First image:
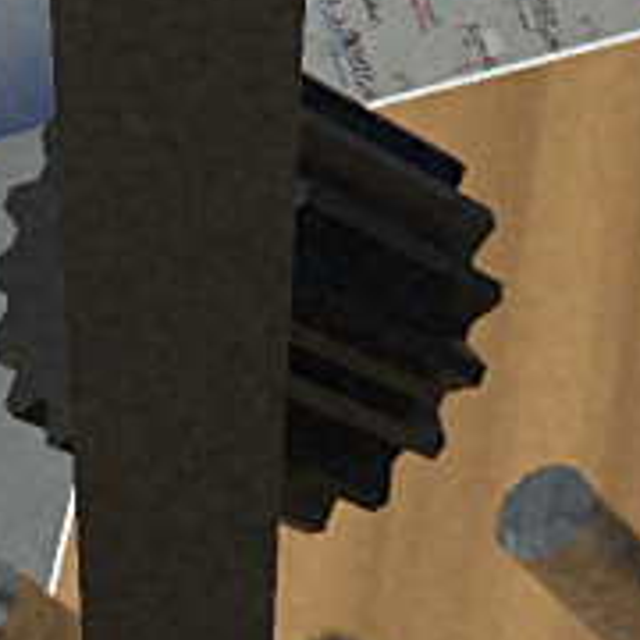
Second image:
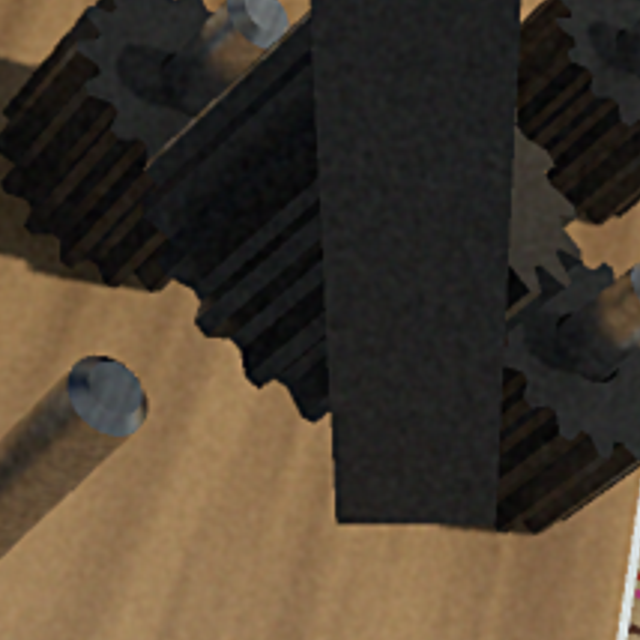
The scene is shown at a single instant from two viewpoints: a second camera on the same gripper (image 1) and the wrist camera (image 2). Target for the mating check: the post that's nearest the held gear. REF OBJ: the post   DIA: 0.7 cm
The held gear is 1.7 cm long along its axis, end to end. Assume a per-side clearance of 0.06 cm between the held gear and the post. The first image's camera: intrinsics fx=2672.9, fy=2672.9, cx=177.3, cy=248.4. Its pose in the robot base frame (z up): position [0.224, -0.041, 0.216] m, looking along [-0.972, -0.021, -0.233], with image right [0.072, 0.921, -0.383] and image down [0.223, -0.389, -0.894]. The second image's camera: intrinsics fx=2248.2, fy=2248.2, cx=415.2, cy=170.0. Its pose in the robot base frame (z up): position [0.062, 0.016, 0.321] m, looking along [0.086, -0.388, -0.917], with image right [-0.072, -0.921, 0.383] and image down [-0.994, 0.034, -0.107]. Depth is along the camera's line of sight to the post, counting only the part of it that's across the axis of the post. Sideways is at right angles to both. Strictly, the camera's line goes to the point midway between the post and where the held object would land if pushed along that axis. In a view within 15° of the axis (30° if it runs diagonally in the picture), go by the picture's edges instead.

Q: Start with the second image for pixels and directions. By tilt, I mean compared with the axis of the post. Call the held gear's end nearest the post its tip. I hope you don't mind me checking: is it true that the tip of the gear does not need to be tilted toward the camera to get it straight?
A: Yes

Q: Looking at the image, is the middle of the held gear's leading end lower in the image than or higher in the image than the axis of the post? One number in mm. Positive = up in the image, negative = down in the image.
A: -3

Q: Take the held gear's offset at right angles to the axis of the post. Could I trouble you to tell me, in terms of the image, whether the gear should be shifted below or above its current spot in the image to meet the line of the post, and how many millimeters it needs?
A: Above, 3 mm
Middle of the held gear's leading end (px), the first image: (334, 329)
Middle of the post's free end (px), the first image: (533, 502)
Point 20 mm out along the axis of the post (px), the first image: (369, 340)
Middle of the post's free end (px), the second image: (115, 387)
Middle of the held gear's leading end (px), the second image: (282, 281)
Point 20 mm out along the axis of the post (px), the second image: (253, 253)
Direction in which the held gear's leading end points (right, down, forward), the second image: [-0.69, 0.59, 0.42]
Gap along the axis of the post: 20 mm
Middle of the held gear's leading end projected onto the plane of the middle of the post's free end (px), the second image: (139, 415)
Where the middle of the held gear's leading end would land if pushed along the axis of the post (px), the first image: (501, 493)
